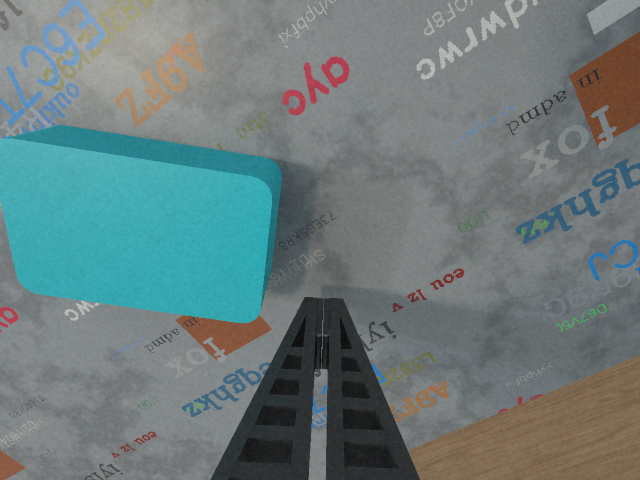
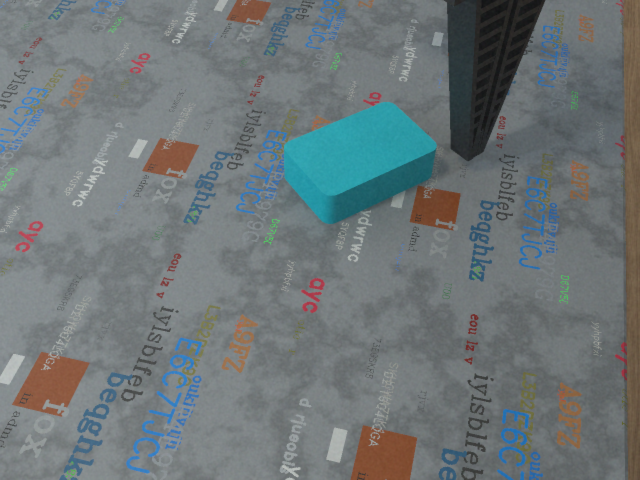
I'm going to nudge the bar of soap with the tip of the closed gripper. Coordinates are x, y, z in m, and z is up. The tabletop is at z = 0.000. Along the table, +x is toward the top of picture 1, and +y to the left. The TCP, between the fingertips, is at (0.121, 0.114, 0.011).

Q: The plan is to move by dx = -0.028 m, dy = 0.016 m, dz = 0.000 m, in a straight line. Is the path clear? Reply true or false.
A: true

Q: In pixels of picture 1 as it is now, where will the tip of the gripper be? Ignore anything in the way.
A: (282, 371)
